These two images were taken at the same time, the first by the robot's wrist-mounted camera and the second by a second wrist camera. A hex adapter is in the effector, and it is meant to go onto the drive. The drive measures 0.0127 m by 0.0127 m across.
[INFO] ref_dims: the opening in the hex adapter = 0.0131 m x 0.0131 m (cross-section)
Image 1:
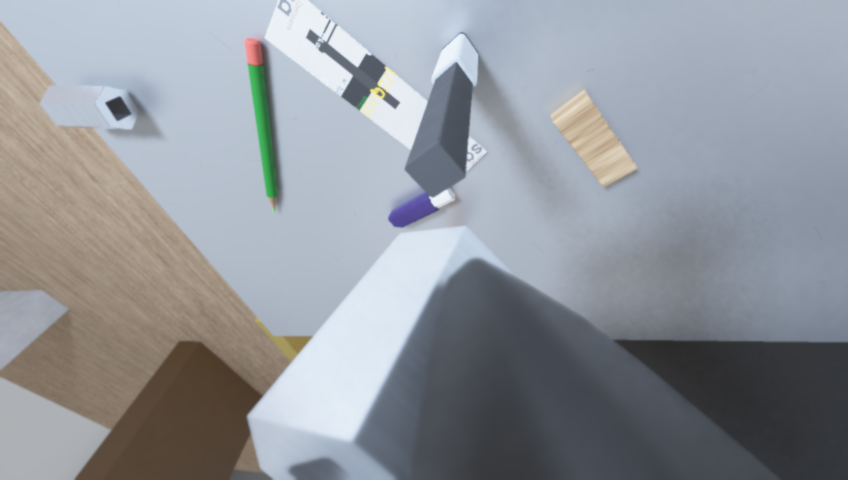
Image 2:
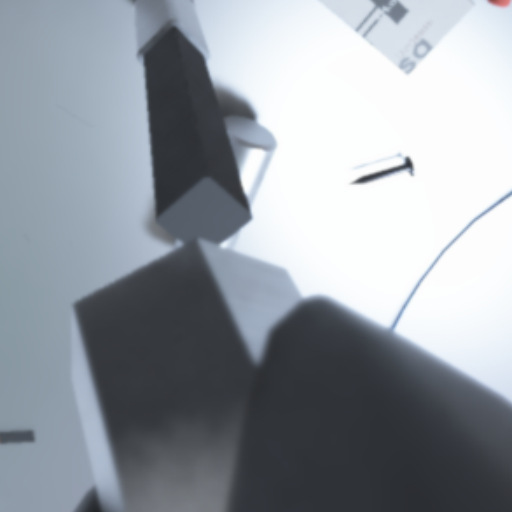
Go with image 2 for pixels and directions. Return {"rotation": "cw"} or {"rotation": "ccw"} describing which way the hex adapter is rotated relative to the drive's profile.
{"rotation": "ccw"}

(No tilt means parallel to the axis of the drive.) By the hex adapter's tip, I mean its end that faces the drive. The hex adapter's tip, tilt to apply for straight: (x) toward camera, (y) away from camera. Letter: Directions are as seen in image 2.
y

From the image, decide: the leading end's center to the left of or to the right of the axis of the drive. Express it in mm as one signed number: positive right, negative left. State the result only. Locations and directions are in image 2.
-6.1

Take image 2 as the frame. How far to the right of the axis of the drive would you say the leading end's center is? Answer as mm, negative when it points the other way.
-6.1

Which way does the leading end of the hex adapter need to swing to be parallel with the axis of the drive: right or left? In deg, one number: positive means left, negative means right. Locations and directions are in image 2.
-12

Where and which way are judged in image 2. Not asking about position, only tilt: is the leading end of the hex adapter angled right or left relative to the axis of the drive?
Left

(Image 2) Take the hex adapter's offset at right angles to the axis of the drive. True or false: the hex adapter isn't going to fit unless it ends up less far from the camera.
False
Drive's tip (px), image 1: (434,172)
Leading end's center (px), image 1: (448,280)
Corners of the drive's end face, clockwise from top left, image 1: (402,168), (437,142), (467,176), (432,199)
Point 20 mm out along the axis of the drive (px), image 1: (425,217)
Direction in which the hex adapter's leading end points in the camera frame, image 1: [0.35, -0.49, 0.79]
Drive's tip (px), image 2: (205,219)
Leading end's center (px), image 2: (178,322)
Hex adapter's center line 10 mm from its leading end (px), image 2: (205,391)
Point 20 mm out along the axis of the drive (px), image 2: (220,297)
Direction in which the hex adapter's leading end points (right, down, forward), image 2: [-0.35, -0.71, 0.61]
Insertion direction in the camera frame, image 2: [-0.14, -0.63, 0.77]
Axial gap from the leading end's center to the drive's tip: 31.7 mm
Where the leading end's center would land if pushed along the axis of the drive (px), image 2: (163,185)
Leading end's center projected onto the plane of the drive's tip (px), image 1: (457,197)

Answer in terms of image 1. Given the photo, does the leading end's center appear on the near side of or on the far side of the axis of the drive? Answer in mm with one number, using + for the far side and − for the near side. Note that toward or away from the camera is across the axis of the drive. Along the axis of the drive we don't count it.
7.1

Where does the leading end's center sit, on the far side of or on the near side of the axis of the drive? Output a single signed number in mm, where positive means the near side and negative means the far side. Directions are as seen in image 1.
-7.1

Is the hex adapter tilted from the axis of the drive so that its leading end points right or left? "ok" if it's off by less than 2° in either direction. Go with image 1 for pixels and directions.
Right

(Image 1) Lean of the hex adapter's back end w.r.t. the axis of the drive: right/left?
Left
